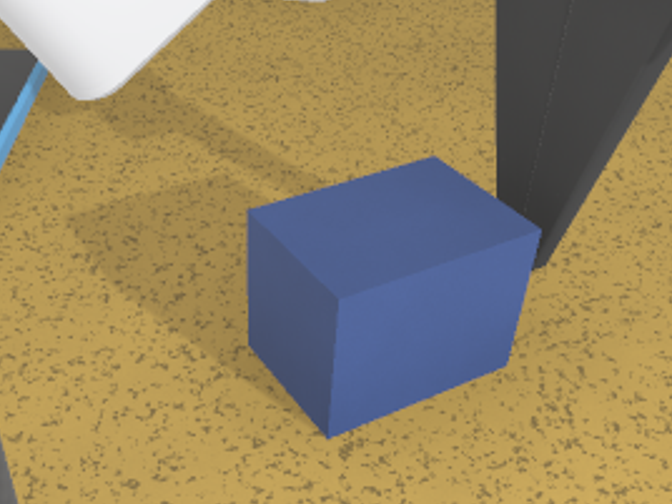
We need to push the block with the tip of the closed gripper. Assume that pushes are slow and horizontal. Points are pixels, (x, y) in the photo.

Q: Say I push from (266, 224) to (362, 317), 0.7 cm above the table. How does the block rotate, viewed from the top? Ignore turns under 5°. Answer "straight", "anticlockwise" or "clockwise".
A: straight
